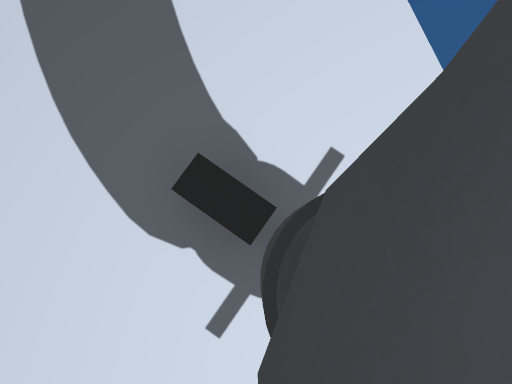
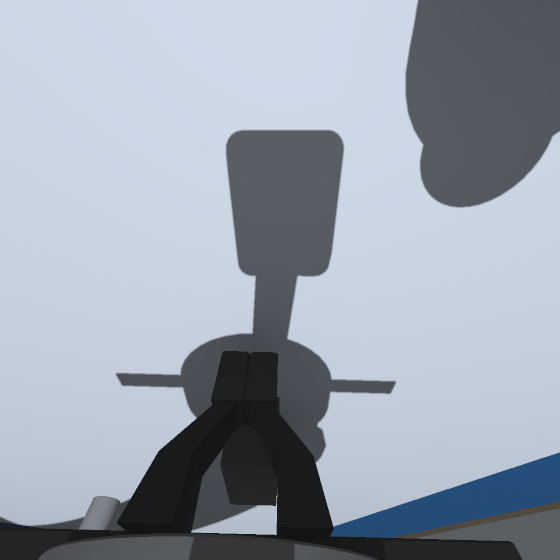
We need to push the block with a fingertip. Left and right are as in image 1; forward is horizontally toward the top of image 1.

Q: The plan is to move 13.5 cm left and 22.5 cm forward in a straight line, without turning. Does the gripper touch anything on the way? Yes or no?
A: Yes
